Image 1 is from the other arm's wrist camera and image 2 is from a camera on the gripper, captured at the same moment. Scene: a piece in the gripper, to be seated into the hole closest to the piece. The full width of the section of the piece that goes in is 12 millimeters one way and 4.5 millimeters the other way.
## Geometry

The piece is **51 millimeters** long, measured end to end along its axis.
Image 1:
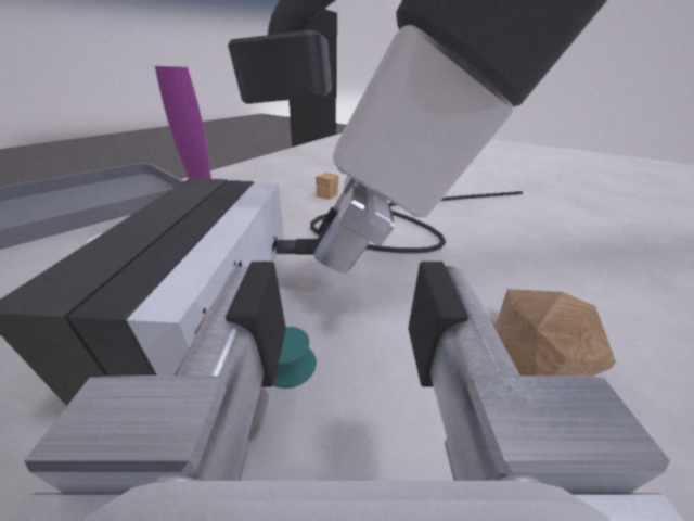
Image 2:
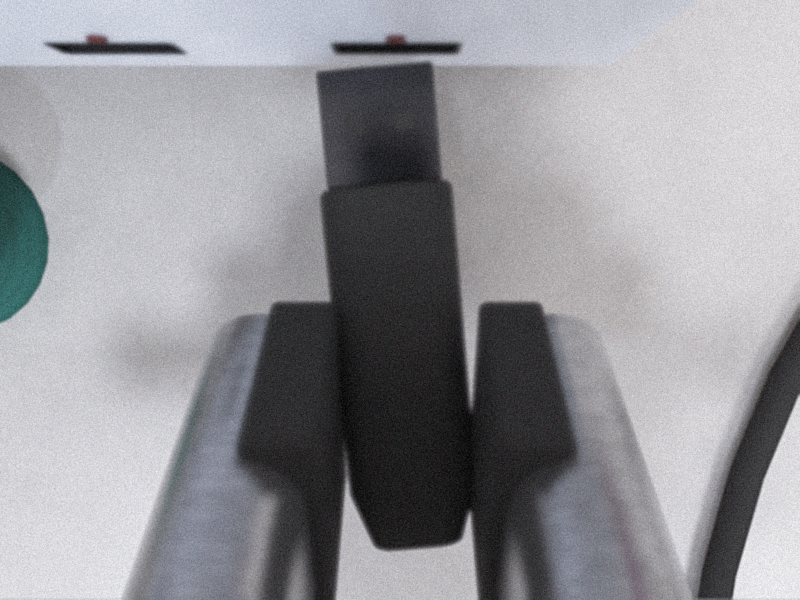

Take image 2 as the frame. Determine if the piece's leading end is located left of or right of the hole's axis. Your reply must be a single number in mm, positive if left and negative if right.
2.3
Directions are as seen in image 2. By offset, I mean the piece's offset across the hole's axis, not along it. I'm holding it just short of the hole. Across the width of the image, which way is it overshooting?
To the left.
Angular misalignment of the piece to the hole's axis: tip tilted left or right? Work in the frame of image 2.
left
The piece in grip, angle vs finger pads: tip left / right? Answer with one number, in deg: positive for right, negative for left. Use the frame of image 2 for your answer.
-5
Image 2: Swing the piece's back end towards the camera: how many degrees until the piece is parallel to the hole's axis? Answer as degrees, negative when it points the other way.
0
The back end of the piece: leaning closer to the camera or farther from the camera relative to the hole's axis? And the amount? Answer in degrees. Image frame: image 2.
0°
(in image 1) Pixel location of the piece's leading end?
(277, 246)
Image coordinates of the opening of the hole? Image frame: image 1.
(274, 244)
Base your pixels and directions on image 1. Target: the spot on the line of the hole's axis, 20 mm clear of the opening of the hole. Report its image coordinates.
(305, 245)
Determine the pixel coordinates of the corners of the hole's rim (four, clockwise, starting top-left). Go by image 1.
(276, 236), (277, 242), (272, 252), (271, 246)
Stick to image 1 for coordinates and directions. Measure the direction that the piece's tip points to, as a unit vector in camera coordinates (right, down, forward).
[-1.00, 0.01, -0.05]
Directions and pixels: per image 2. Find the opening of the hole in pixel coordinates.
(396, 48)
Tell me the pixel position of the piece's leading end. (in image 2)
(374, 69)
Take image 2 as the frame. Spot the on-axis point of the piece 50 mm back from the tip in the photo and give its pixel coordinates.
(416, 527)
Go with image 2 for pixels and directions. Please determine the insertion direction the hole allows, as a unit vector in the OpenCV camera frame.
[0.00, -0.99, -0.11]
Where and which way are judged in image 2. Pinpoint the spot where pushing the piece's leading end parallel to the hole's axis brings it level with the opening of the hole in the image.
(374, 49)
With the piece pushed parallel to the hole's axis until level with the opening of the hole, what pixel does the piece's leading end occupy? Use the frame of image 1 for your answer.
(273, 246)
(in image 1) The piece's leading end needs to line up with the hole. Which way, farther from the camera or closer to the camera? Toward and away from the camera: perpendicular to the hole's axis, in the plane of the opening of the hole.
farther
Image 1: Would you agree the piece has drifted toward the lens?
Yes
